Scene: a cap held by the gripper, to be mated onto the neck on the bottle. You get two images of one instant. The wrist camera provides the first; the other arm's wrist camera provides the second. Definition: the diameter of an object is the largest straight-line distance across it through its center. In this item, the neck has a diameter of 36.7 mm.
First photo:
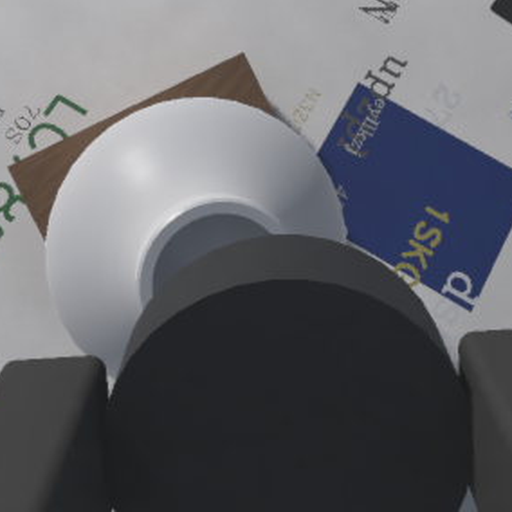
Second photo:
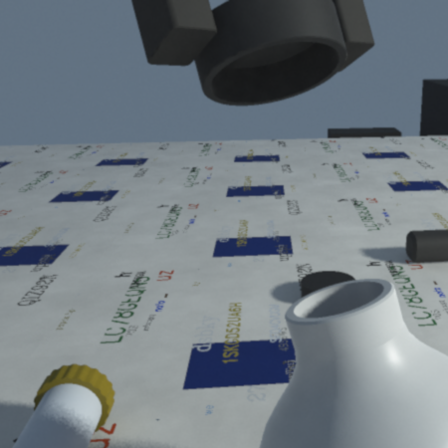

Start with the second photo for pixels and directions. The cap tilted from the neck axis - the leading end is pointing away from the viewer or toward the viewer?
Toward

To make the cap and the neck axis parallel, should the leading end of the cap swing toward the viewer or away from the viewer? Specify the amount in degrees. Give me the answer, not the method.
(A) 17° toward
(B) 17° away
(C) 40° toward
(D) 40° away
B
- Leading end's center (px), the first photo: [285, 388]
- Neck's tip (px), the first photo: [221, 283]
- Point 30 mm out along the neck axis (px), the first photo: [241, 316]
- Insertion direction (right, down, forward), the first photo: [-0.19, 0.05, 0.98]
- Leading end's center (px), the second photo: [275, 75]
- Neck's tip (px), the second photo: [338, 298]
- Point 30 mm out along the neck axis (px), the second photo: [313, 209]
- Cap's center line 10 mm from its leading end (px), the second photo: [266, 42]
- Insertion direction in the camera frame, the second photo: [0.27, 0.93, 0.27]
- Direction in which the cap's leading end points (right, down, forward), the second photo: [0.26, 0.97, -0.02]
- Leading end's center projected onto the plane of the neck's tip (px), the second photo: [339, 298]
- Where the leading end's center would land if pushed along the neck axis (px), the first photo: [221, 281]

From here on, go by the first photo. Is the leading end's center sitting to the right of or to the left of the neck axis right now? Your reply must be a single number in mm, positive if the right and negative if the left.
0

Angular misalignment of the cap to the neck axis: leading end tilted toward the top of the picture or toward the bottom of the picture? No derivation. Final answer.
Up

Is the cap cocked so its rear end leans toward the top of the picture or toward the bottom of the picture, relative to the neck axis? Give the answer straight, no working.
Down
